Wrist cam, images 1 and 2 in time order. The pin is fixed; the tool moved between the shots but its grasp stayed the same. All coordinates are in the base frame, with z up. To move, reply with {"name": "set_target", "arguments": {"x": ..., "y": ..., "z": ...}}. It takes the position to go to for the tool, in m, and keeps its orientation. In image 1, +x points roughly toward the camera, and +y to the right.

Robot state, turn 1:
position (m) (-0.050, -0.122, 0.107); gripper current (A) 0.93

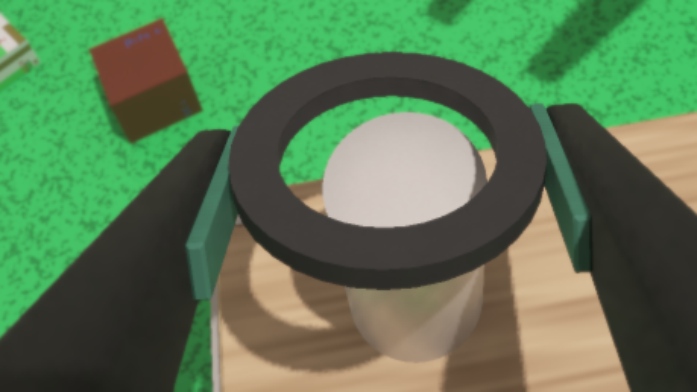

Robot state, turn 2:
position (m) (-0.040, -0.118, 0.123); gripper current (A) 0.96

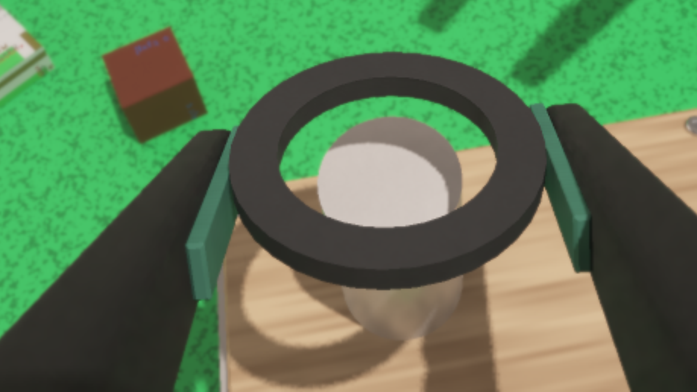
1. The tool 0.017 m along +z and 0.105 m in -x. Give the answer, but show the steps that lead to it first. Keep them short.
Now at (-0.040, -0.118, 0.123)
Move by (-0.105, 0.000, 0.017)
x: -0.040 - 0.105 = -0.145
y: -0.118 + 0.000 = -0.118
z: 0.123 + 0.017 = 0.140
Answer: {"name": "set_target", "arguments": {"x": -0.145, "y": -0.118, "z": 0.140}}

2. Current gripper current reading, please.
0.96 A

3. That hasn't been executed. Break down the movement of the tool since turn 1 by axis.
(0.010, 0.004, 0.016)
